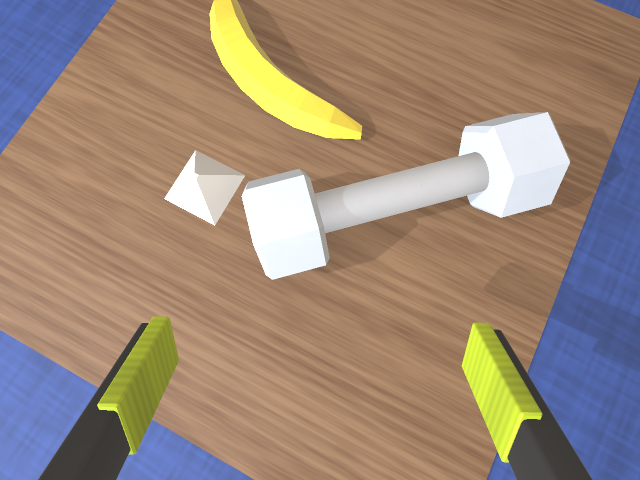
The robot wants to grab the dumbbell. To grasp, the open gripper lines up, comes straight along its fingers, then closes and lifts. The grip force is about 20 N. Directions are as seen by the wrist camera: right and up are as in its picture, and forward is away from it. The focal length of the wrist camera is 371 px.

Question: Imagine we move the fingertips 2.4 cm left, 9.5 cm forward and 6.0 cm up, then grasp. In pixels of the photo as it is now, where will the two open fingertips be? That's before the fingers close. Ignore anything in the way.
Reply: [197, 182] and [353, 185]

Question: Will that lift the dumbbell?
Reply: No
